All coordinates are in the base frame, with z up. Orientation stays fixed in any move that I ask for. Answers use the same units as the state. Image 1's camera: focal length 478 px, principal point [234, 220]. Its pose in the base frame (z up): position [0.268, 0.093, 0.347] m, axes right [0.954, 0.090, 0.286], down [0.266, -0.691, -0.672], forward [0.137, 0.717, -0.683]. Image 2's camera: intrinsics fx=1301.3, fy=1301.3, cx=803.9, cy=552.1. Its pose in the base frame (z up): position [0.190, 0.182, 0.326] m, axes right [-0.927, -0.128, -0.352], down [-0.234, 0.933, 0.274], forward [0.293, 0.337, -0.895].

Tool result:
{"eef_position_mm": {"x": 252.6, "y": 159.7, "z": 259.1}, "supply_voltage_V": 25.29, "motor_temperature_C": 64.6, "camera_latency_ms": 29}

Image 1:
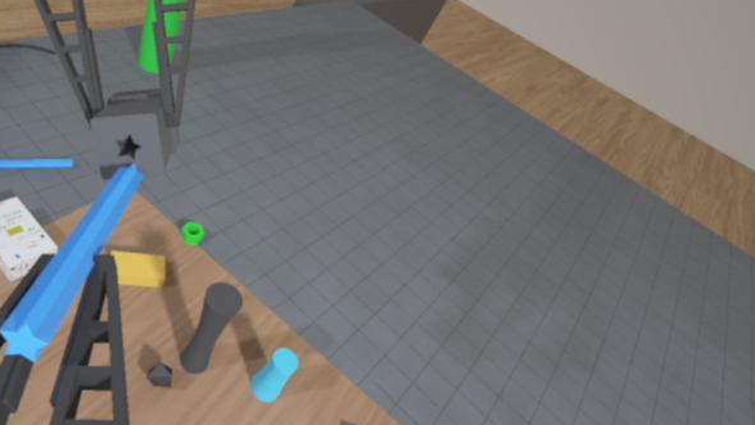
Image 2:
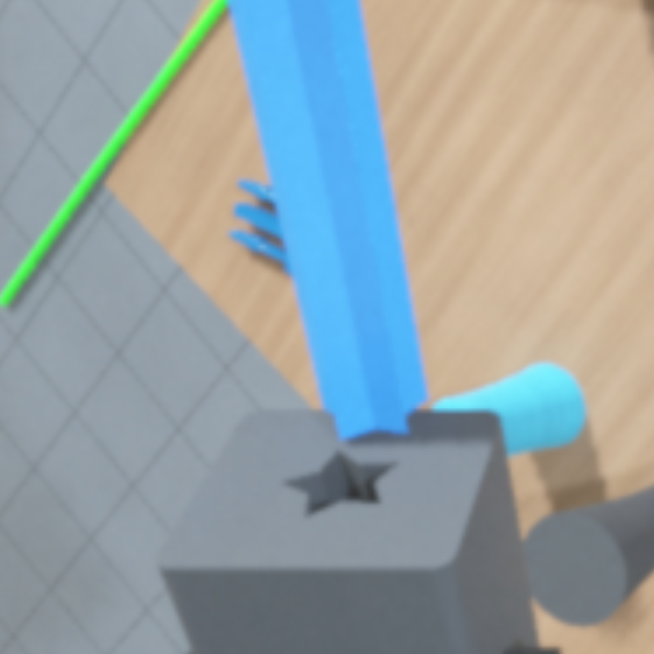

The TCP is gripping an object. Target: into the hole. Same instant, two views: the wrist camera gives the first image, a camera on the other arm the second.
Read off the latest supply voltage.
25.29 V

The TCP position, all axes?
{"x": 252.6, "y": 159.7, "z": 259.1}

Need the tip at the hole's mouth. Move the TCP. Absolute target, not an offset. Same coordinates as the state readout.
{"x": 249.7, "y": 162.8, "z": 266.8}
